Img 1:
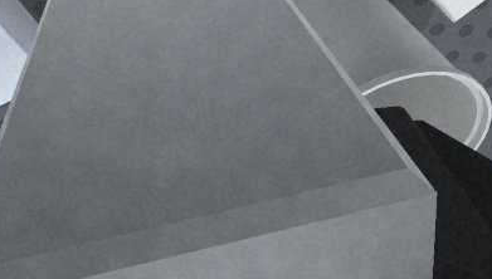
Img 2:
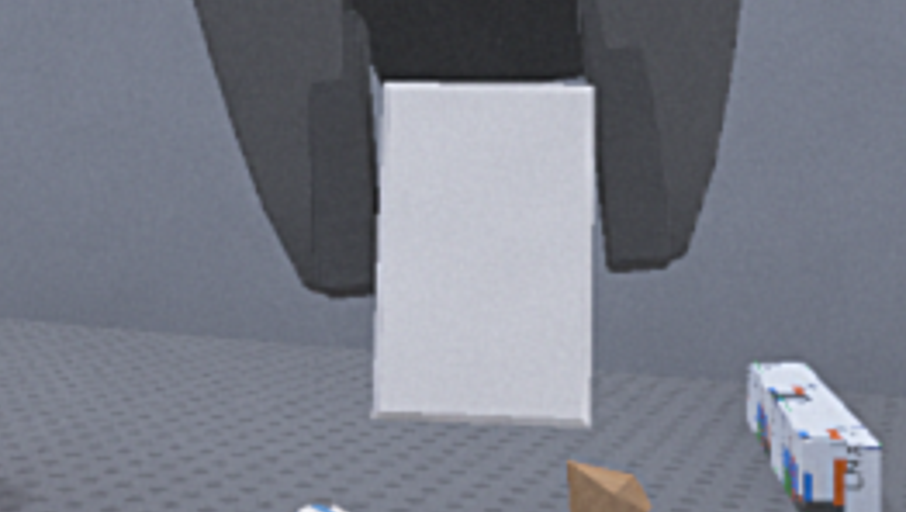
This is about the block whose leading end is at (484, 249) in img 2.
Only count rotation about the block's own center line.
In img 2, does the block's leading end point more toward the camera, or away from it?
Toward

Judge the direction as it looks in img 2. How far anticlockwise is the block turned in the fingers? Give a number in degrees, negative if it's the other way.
-7

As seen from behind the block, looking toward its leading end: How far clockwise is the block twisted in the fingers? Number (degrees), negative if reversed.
-7

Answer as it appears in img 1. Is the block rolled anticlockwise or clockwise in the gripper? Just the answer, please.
Anticlockwise

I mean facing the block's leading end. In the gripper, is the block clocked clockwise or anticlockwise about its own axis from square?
Clockwise
